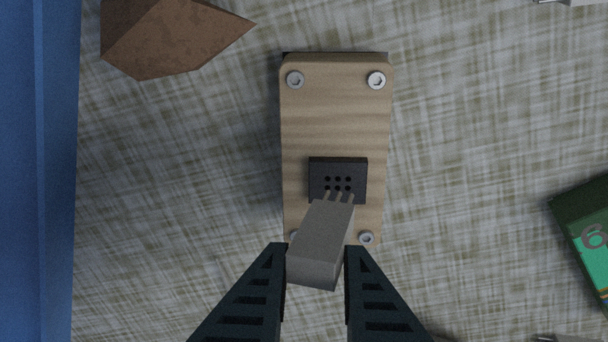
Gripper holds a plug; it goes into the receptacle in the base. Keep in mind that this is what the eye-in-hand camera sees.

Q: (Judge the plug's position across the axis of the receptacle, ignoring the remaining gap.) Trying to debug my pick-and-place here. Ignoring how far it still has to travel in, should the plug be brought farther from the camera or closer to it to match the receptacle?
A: Farther

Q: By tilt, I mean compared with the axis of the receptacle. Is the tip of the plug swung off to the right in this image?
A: Yes.

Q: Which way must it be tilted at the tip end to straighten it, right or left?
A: left
